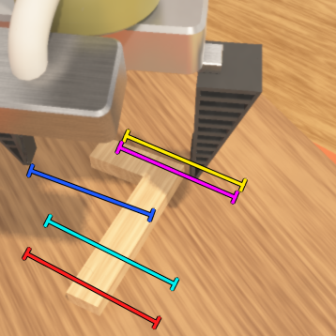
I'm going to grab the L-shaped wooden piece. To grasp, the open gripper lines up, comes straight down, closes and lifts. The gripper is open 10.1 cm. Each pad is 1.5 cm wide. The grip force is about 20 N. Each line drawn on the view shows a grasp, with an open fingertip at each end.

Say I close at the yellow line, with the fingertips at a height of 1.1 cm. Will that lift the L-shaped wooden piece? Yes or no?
No
